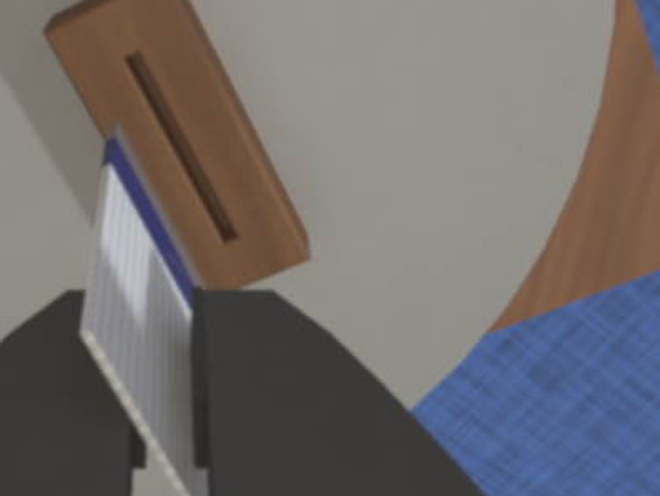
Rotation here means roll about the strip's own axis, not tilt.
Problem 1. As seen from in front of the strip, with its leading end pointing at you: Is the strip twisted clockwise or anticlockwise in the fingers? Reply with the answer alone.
Clockwise
